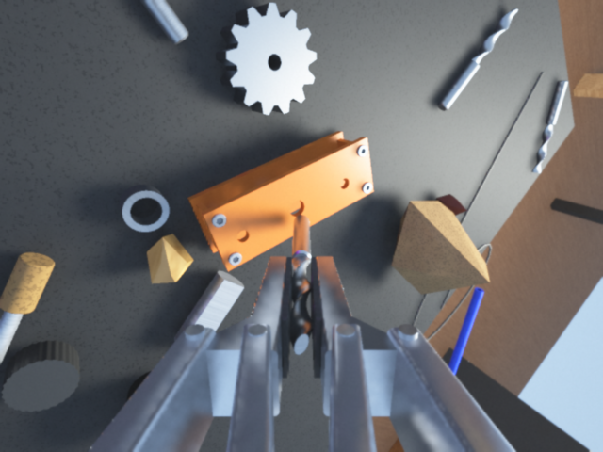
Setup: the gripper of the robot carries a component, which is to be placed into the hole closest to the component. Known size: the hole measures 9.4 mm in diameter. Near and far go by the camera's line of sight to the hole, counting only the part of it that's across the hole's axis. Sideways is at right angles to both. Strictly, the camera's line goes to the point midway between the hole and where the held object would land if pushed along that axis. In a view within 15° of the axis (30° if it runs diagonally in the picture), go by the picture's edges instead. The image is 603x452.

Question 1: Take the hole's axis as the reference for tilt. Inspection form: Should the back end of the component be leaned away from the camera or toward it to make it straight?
The back end should be leaned 26° away from the camera.

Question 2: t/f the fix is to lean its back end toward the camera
false

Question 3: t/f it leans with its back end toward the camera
true

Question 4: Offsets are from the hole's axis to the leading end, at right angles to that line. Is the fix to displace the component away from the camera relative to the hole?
No

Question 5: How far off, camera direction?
3.7 mm too far from the camera.

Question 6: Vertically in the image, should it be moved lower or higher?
Higher

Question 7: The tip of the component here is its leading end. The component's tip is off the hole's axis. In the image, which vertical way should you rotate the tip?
Down
